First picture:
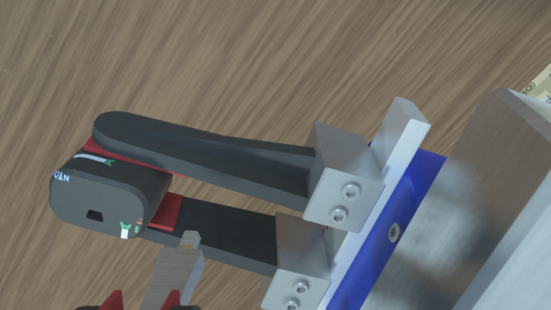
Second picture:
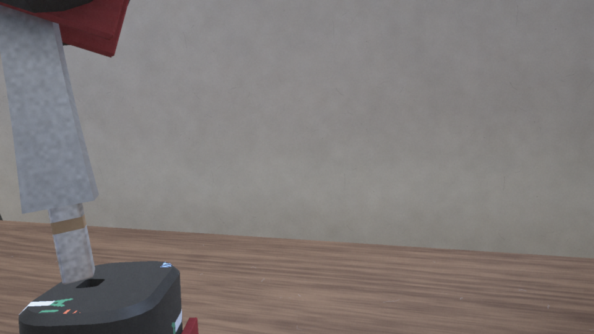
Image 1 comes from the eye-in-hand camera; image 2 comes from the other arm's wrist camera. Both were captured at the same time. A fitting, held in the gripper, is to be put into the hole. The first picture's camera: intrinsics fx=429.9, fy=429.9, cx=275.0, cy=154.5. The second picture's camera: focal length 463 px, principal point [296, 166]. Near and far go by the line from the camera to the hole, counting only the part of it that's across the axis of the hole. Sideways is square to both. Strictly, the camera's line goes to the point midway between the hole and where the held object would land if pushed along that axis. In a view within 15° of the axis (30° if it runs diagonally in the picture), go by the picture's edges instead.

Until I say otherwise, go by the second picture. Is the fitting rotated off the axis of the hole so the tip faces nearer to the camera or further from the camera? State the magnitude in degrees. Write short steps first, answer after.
If it were straight, the fitting would be seen about 75° from end-on
It's seen about 79° from end-on
Its rear end leans 79 - 75 = 4° further from the camera, so its tip points nearer to the camera
=> 4° nearer
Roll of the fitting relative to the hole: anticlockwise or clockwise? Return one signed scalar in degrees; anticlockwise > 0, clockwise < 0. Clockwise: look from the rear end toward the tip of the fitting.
19
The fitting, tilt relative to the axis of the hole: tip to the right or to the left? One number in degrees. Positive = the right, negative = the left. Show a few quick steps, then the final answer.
Tip at [79, 276]
20 mm back along its center line: [35, 52]
If it were straight, that would be at [65, 49]
The difference has a component of 31.0 px to the left
At about 13.08 px/mm, that's 31.0 / 13.08 = 2.4 mm
Its rear end leans asin(2.4 / 20) = 7° that way, so its tip points to the right
=> 7
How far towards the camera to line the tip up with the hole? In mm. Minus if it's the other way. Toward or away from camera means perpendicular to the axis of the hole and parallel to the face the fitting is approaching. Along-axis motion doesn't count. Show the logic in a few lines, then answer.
The second picture: tip at [79, 276], hole at [91, 283]
The first picture: tip at [192, 234], hole at [94, 215]
Let g be the gap along the axis, d the offset away from the second picture's camera, and s the offset to the right in the second picture
s ≈ -1.1 mm
In the second picture it looks 0.7 mm out along the axis: 0.96 g + 0.27 d = 0.7
In the first picture it looks 19.4 mm across the axis (right is positive): -0.69 d - 0.73 s = 19.4
Solving: g = 8.3 mm, d = -27.0 mm
=> -27.0
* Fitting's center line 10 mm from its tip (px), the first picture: [178, 269]
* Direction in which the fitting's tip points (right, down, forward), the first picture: [0.12, -0.57, 0.81]
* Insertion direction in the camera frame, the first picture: [0.08, -0.46, 0.88]
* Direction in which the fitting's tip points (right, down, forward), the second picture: [0.16, 0.98, 0.06]
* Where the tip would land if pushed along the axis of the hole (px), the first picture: [200, 213]
